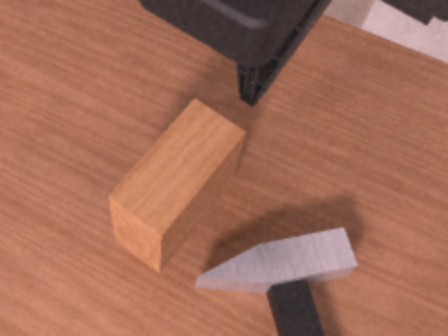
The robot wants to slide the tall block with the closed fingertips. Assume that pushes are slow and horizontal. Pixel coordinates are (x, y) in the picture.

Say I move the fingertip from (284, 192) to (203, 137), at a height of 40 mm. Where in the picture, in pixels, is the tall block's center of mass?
(176, 189)

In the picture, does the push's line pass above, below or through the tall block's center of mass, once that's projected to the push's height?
Above it

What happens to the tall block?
It slides, and turns counterclockwise by about 35° (seen from above).
